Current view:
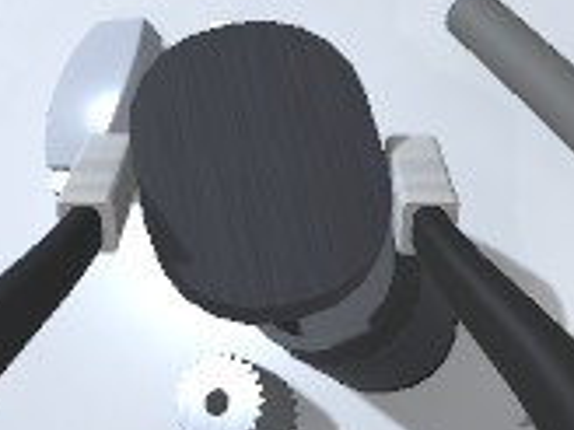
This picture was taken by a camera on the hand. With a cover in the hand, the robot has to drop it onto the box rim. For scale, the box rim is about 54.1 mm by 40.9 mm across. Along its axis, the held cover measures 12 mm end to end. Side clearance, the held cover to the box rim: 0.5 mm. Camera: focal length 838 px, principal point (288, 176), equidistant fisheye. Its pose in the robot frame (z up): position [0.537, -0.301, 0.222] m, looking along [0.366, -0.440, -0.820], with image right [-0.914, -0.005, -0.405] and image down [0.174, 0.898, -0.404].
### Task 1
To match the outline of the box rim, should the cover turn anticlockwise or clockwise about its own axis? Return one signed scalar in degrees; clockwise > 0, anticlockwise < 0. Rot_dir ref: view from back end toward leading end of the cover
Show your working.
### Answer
Across its leading end, its midline runs from (145, 202) to (371, 156)
Matched to the box rim, that would run from (144, 179) to (375, 179)
So it's rolled about 13° anticlockwise
Answer: 13

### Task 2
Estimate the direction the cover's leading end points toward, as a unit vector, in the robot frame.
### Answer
[0.40, -0.02, -0.91]

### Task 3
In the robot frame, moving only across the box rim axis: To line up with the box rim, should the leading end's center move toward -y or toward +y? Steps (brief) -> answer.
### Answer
Move to the right ≈ -2.6 mm, along [-1.00, -0.01, 0.00]
Move toward the bottom of the picture ≈ -2.0 mm, along [-0.01, 1.00, 0.00]
y: -2.6 × -0.01 + -2.0 × 1.0 = -2.0 mm
Answer: -y

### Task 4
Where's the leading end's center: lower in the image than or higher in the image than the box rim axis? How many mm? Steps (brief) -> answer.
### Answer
Leading end at (259, 179), box rim at (321, 240)
Gap along the axis ≈ 39.2 mm
Pushed straight on, it lands at (331, 246)
Its miss has a component of 7.7 px toward the bottom of the picture
Scale that way ≈ 3.91 px/mm
Offset = 7.7 / 3.91 = 2.0 mm
Answer: Lower, 2.0 mm

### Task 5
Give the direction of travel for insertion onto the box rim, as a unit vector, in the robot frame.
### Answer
[0.00, 0.00, -1.00]

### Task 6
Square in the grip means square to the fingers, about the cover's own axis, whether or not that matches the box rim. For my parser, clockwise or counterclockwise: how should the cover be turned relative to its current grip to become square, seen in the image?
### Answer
clockwise

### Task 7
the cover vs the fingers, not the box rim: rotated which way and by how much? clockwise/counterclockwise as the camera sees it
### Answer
counterclockwise, 13°
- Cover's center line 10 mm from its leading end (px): (257, 157)
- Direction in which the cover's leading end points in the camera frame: [0.00, 0.42, 0.91]
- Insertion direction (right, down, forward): [0.40, 0.40, 0.82]
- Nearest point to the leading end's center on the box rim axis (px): (247, 172)
